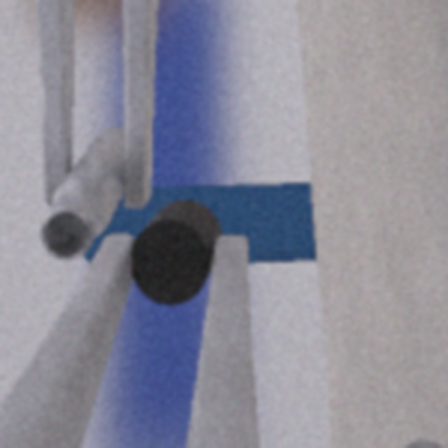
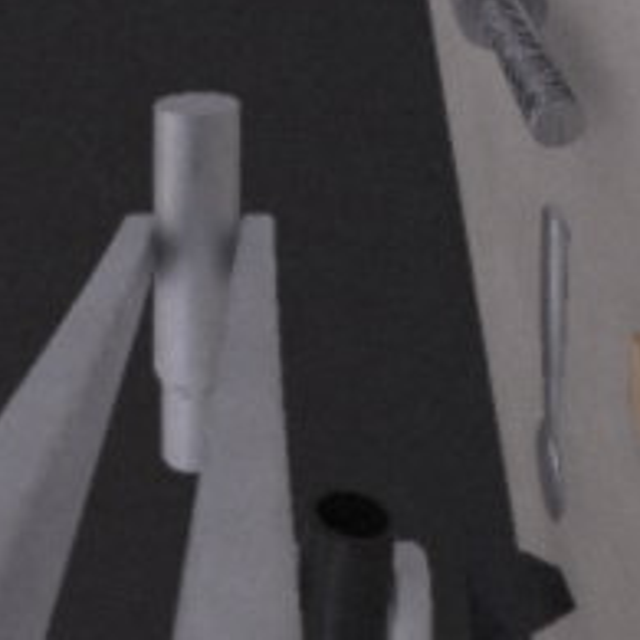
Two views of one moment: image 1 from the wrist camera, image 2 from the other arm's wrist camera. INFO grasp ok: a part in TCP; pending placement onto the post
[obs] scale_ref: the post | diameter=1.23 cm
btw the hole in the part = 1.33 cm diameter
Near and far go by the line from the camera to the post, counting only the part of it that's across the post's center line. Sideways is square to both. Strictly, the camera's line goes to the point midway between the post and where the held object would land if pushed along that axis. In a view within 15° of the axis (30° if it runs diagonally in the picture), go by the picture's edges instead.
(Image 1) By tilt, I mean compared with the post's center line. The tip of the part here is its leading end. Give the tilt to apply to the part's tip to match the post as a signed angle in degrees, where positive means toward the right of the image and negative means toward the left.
-8°
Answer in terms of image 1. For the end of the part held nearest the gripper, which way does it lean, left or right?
left
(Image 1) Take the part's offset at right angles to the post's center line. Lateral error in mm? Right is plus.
24.9 mm
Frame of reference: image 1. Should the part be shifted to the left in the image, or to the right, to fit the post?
It should be shifted to the left.
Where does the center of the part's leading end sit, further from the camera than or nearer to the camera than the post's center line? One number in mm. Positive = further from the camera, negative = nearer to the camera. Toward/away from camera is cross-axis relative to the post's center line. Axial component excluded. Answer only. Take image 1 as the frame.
-13.7
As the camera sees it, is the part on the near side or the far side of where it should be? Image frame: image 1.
the near side
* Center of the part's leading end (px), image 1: (186, 237)
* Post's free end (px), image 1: (66, 234)
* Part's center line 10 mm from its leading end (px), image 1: (175, 252)
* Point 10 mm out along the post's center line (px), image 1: (55, 253)
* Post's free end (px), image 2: (196, 450)
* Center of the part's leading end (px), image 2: (352, 514)
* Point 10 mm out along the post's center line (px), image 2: (196, 505)
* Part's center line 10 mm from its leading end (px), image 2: (346, 574)
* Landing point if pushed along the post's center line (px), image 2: (352, 461)
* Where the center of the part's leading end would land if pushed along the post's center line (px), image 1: (189, 221)
